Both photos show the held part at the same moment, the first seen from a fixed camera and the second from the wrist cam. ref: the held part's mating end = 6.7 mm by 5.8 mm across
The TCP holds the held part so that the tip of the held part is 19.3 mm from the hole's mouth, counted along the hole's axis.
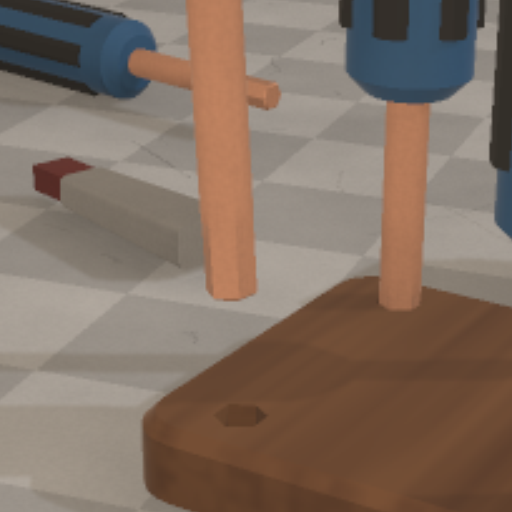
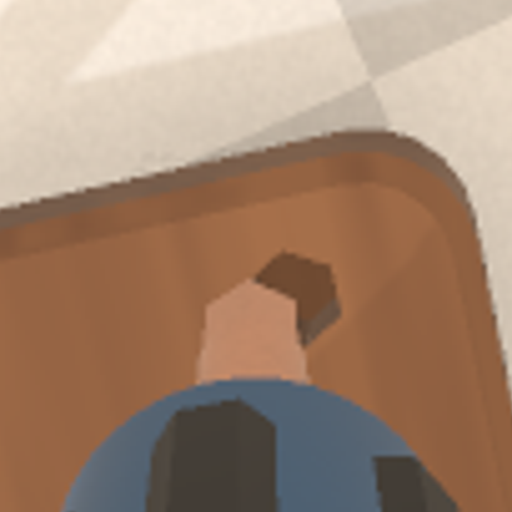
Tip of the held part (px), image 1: (231, 293)
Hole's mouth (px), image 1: (240, 415)
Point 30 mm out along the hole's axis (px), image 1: (239, 206)
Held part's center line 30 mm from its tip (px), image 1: (217, 60)
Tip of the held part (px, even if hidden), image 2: (252, 327)
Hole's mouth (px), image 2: (293, 299)
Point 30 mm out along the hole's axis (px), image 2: (267, 420)
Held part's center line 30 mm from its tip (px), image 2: (253, 472)
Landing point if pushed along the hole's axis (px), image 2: (270, 258)
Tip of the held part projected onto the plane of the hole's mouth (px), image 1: (233, 426)
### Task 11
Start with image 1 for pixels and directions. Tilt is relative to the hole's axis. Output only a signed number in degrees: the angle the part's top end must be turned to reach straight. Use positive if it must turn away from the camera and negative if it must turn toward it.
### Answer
-3
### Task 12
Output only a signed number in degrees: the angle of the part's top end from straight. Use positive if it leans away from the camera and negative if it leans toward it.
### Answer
3
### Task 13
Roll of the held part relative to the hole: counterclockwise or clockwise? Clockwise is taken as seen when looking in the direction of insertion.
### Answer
Clockwise
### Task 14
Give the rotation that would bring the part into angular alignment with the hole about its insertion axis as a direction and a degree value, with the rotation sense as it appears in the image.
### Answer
anticlockwise 10 deg
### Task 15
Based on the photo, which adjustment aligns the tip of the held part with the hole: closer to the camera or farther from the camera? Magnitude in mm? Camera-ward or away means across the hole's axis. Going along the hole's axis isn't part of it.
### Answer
Farther, 3.3 mm
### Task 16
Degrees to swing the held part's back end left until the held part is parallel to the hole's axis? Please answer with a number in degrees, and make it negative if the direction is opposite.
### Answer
-3
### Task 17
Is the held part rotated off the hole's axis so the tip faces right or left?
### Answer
Right
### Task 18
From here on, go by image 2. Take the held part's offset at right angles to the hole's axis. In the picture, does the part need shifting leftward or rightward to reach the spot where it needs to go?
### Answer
It needs shifting rightward.
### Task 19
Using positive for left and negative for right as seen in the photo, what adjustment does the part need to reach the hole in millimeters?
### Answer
-1.7 mm
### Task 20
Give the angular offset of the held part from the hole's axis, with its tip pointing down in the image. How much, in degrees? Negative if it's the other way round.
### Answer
0
